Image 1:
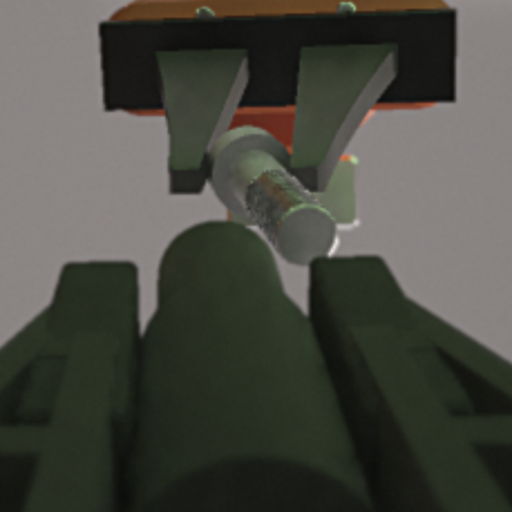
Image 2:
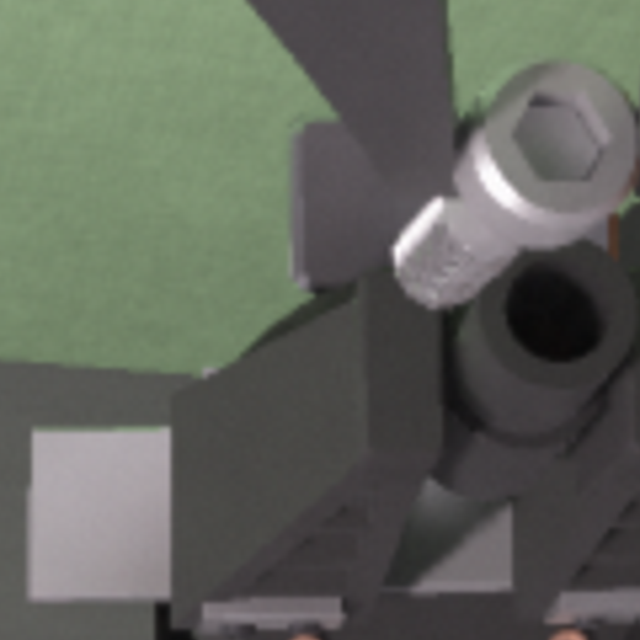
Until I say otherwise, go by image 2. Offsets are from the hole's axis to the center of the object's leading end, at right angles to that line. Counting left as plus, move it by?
-10.9 mm
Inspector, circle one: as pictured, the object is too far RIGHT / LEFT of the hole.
Left
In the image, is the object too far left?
Yes
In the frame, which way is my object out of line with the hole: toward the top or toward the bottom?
top
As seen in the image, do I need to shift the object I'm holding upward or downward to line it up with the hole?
downward
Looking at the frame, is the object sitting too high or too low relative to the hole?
Too high
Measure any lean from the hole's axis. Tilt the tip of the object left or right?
Right
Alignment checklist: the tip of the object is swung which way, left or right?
left
